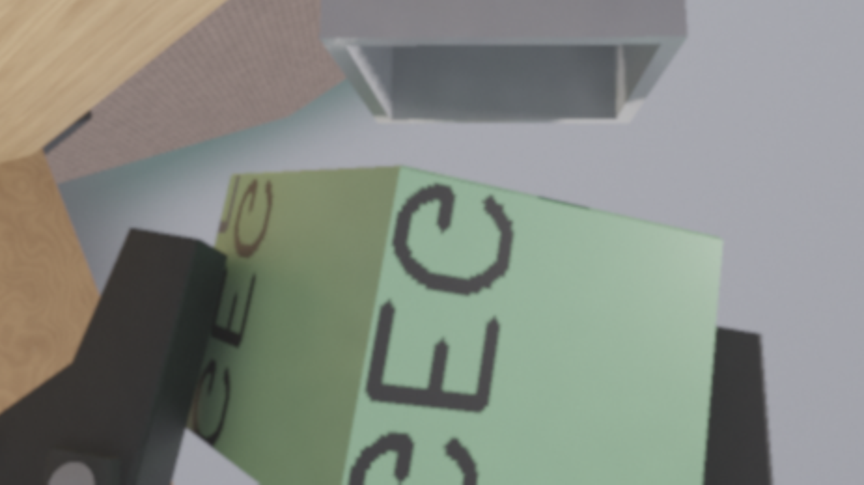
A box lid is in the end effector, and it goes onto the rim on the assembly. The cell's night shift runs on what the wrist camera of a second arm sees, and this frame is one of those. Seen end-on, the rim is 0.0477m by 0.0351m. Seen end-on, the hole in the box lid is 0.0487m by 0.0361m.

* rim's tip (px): (503, 88)
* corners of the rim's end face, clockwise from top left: (319, 38), (688, 36), (629, 122), (378, 123)
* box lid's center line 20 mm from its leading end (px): (420, 380)
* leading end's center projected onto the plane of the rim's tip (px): (451, 98)

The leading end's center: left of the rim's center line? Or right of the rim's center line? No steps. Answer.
left

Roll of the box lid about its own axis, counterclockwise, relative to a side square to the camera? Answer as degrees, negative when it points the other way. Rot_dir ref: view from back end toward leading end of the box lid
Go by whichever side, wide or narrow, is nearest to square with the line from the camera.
-28

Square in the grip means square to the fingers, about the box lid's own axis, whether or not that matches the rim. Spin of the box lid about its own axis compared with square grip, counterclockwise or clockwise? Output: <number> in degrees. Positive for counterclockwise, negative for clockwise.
-32

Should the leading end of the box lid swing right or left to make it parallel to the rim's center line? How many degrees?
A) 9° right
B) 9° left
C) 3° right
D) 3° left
B

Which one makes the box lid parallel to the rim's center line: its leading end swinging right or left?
left

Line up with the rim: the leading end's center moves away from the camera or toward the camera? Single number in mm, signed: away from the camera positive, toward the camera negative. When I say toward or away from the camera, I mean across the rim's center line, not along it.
-6.0

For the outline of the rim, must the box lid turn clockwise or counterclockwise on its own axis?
counterclockwise

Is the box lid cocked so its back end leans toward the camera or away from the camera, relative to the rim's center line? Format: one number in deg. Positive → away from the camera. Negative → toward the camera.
+1
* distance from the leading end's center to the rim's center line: 8.6 mm
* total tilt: 9°
